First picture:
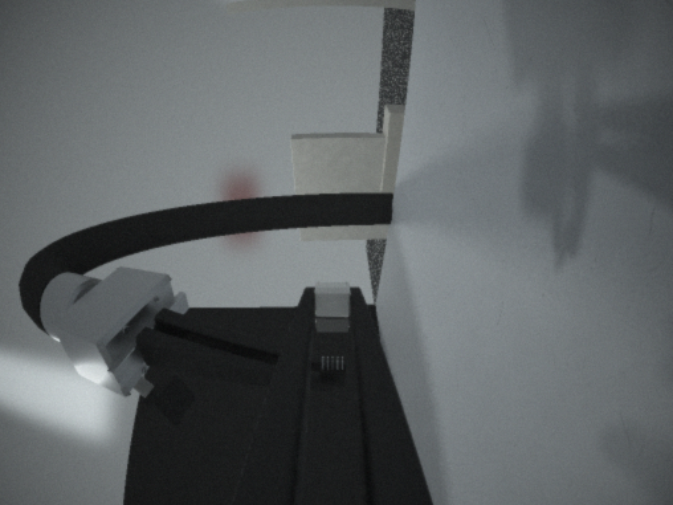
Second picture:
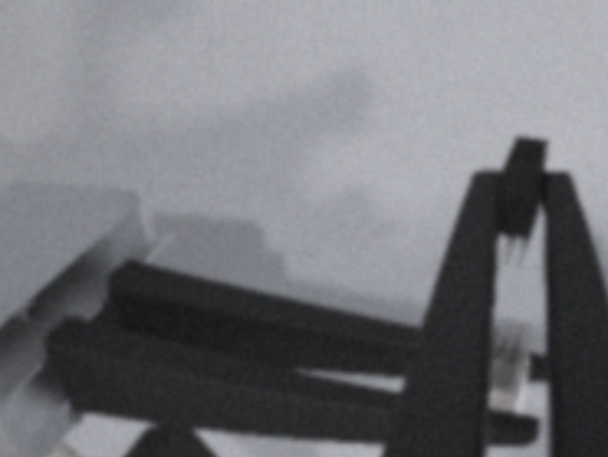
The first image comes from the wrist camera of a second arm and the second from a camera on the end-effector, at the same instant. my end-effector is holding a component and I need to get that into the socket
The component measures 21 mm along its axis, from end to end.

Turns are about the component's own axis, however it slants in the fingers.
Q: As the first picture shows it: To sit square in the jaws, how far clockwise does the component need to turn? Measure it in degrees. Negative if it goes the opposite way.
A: 10
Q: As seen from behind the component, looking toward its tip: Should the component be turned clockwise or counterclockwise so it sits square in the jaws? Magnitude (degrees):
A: counterclockwise, 10 degrees
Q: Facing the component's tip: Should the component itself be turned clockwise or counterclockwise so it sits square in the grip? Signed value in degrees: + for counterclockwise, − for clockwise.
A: -10
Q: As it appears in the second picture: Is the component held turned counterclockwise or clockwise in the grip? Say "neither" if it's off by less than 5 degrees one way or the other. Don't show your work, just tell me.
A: clockwise
